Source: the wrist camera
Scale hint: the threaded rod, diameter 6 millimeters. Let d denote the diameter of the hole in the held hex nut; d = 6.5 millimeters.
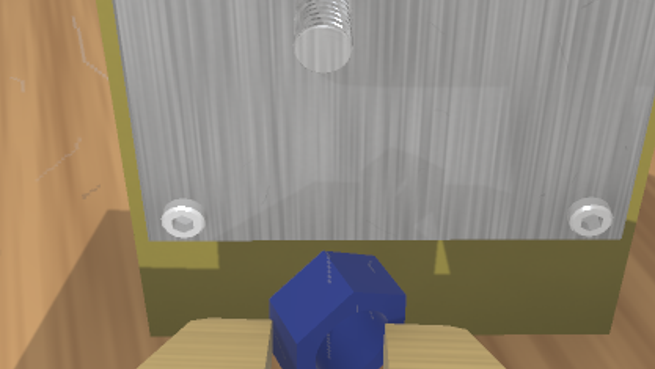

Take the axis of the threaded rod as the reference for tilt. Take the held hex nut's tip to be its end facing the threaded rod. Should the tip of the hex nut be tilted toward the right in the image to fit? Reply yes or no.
yes

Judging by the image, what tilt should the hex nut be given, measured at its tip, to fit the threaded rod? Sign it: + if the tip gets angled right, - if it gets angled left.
29°

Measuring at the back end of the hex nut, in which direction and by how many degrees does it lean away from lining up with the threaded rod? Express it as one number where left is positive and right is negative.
-29°

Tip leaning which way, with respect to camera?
Away from the camera.

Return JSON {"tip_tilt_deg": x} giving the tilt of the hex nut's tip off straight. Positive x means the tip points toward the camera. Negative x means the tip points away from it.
{"tip_tilt_deg": -5}

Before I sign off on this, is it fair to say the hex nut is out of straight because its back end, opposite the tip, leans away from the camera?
No

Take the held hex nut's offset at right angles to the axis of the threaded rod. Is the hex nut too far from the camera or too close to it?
Too far from the camera, by 9.9 mm.

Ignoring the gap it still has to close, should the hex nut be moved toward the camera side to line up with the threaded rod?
Yes
